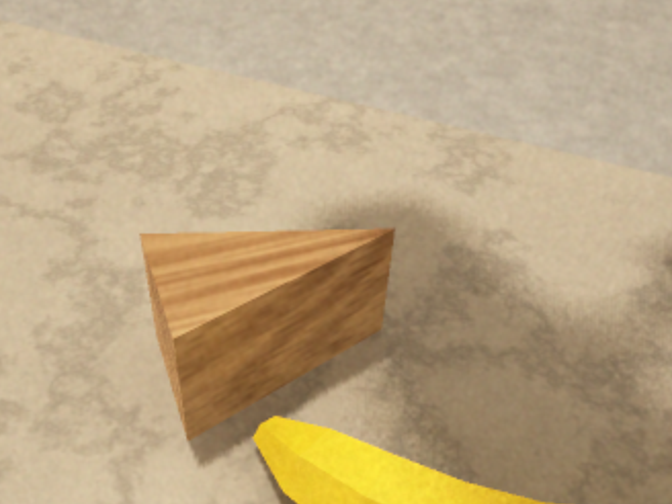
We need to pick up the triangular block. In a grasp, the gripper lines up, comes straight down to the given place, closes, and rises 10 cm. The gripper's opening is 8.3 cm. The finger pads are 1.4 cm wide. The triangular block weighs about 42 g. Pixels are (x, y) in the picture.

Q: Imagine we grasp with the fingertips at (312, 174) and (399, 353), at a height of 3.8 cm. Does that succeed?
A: Yes
